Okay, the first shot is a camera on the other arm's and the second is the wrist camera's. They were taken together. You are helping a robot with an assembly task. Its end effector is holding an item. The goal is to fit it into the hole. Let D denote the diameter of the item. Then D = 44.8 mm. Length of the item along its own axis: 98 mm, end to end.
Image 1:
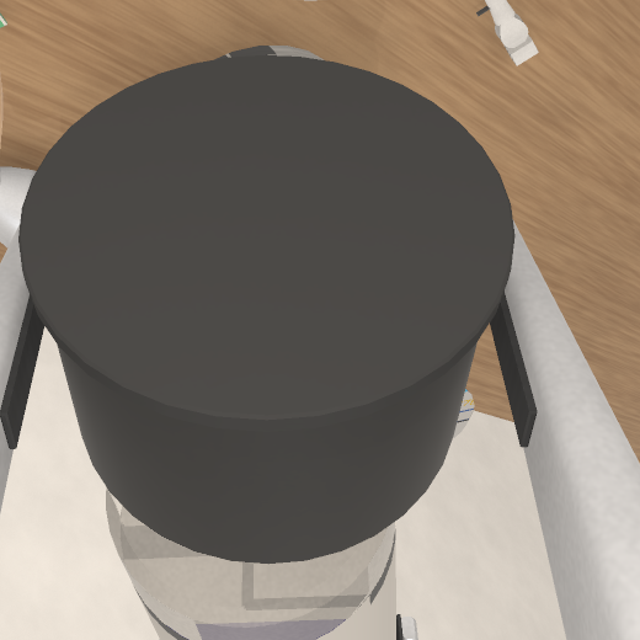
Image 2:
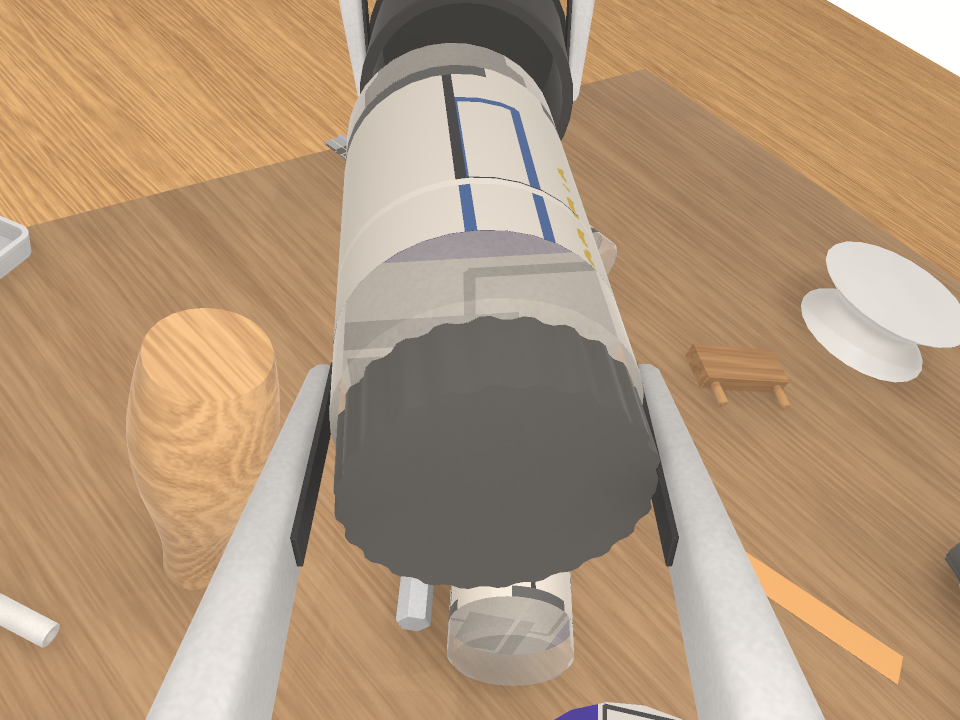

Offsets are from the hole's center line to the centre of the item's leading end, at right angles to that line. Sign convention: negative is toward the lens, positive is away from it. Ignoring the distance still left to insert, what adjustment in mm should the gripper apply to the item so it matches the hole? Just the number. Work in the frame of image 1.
1.2

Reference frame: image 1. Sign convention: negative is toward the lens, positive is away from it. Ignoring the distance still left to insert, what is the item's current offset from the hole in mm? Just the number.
-1.2

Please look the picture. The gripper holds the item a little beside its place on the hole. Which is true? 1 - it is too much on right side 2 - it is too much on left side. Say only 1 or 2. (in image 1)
2

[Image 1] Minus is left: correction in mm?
3.1 mm

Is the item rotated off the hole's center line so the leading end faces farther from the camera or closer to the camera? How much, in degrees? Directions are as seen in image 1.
1° closer

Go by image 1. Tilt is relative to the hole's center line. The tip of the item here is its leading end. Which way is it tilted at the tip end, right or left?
left

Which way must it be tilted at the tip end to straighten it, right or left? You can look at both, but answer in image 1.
right
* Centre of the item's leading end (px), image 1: [247, 471]
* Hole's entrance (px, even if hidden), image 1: [266, 381]
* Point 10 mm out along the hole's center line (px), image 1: [266, 420]
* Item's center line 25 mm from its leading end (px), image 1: [263, 541]
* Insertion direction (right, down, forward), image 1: [-0.02, -0.70, -0.72]
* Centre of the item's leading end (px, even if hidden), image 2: [450, 141]
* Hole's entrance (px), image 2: [466, 102]
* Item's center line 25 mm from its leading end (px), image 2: [459, 202]
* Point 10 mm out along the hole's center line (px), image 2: [465, 121]
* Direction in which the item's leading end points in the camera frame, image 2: [-0.09, -0.68, 0.73]
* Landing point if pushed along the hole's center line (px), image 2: [453, 97]
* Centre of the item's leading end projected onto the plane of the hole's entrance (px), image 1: [244, 389]
